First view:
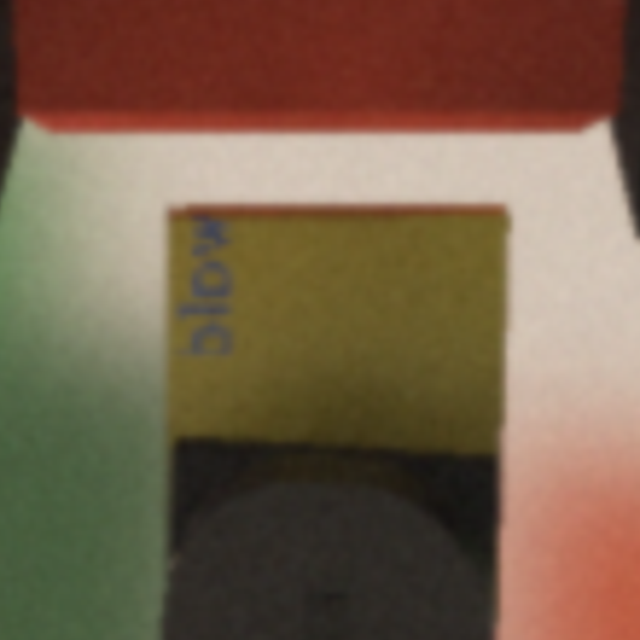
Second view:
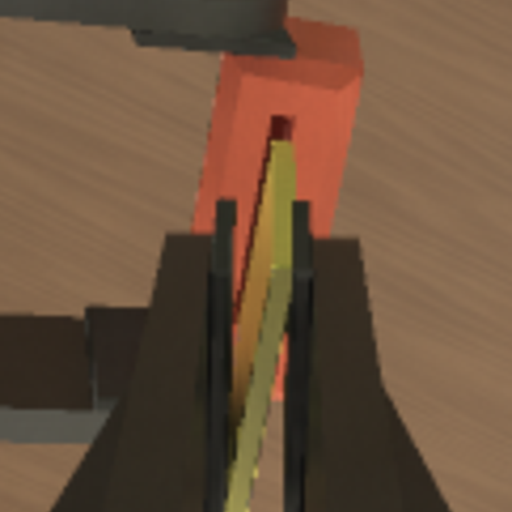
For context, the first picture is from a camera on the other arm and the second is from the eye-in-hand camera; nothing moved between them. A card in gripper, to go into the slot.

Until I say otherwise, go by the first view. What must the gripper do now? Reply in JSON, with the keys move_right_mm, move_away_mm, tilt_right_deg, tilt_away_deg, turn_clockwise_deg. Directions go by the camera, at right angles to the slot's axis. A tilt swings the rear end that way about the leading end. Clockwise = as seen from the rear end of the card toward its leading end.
{"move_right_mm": 0.0, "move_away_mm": -0.1, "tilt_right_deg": 0, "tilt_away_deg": 0, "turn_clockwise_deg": 0}
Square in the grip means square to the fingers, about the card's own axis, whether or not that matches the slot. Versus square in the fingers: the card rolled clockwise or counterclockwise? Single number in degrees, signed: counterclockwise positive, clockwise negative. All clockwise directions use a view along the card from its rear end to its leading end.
-9
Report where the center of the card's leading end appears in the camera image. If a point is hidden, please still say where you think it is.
(337, 208)
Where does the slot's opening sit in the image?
(339, 108)
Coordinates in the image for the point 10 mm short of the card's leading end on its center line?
(335, 343)
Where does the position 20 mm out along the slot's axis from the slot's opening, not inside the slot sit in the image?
(335, 379)
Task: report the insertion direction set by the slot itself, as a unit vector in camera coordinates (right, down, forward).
[0.02, -0.98, -0.18]
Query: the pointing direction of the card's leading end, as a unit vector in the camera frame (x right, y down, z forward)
[0.01, -0.98, -0.18]
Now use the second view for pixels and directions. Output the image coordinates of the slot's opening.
(262, 223)
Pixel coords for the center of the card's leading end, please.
(262, 250)
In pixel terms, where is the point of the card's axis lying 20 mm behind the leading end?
(260, 336)
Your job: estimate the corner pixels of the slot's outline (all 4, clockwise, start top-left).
(271, 113), (295, 118), (253, 328), (231, 324)
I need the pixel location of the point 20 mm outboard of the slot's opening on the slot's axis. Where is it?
(259, 301)
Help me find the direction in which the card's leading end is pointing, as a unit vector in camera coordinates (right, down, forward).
[-0.01, -0.30, 0.95]
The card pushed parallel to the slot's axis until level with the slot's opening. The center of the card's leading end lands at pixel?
(263, 223)
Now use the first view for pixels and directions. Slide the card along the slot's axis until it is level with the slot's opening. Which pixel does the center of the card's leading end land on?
(339, 107)
